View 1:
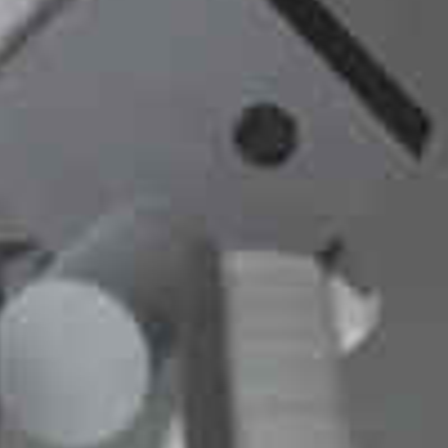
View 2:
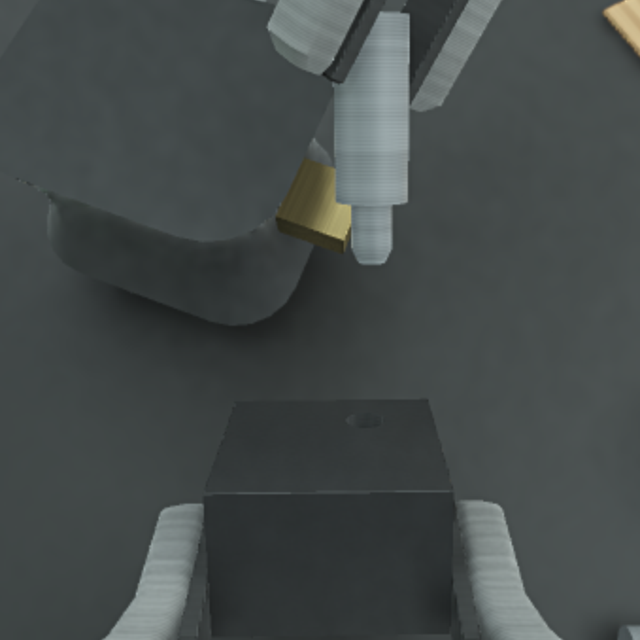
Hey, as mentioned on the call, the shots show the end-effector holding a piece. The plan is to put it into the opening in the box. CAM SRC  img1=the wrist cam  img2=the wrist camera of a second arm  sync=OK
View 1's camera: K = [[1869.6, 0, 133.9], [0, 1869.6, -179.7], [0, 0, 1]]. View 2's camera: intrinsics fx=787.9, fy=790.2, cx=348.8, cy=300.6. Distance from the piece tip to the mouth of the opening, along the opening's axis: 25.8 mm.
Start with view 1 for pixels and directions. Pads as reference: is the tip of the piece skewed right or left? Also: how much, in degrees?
right, 13°
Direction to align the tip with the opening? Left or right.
right
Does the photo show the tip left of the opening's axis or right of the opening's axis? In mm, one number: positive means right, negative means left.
-3
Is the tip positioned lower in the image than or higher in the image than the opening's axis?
lower
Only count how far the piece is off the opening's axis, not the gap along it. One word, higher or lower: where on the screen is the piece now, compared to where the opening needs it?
lower
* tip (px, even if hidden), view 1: [176, 242]
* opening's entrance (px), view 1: [266, 136]
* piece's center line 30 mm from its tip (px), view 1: [77, 352]
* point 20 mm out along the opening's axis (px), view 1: [226, 178]
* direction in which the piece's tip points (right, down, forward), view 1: [0.22, 0.00, 0.97]
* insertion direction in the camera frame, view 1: [0.22, 0.00, 0.97]
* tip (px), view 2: [371, 261]
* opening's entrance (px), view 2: [365, 420]
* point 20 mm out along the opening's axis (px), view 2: [364, 294]
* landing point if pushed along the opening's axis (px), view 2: [371, 432]
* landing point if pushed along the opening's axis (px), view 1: [234, 179]
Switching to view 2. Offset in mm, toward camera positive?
5 mm
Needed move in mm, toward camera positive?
-5 mm
